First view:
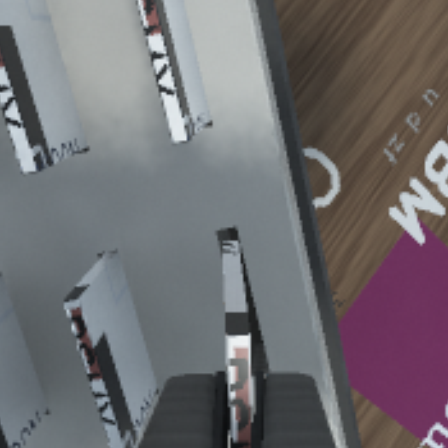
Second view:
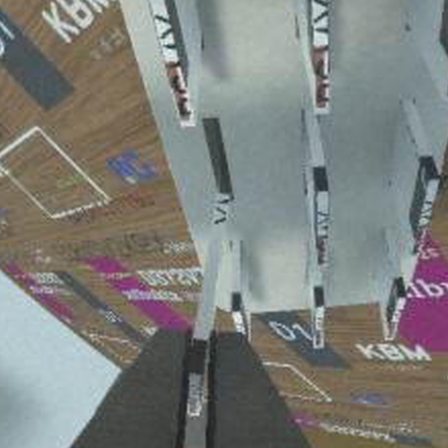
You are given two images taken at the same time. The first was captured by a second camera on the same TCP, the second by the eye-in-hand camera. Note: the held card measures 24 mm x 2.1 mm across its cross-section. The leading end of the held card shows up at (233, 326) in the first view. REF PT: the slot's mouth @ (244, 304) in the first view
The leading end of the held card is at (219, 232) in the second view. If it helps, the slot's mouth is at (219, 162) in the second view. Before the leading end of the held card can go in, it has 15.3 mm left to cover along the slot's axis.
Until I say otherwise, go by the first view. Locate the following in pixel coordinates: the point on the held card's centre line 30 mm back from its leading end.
(241, 444)

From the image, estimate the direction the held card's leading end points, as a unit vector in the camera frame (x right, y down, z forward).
[-0.11, -0.28, 0.95]

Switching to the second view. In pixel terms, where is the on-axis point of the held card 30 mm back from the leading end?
(196, 385)

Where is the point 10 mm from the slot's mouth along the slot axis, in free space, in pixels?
(218, 201)

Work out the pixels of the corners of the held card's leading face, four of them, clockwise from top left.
(216, 192), (229, 194), (221, 265), (211, 264)

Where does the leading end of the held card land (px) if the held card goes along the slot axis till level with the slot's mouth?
(220, 171)

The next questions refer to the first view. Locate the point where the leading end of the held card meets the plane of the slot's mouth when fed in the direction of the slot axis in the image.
(241, 288)

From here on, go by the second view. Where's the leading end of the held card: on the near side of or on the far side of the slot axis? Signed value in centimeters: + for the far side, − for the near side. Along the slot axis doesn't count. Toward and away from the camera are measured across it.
0.3

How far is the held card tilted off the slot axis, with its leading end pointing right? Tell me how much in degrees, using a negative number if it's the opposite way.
6

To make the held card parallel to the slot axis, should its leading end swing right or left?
left

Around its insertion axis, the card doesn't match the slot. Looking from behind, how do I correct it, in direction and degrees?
Counter-clockwise by 11°

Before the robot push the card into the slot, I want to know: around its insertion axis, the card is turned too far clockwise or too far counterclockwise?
Too far clockwise

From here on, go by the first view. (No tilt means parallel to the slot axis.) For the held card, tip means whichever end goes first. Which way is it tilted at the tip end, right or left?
left

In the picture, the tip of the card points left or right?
left
